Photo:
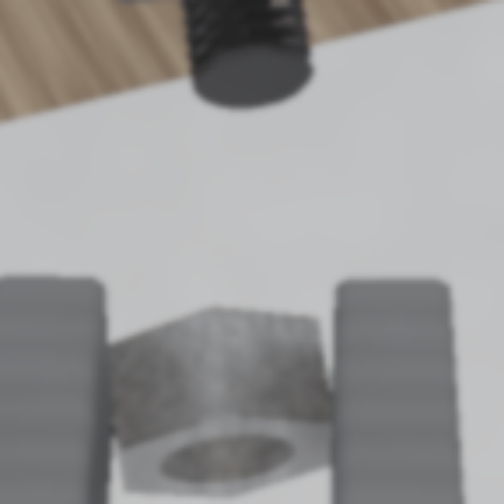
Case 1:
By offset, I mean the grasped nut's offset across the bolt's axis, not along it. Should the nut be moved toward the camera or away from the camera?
toward the camera

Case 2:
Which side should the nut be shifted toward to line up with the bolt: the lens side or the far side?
the lens side

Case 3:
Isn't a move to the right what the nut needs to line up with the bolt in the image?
Yes

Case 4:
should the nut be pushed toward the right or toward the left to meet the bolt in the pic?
toward the right
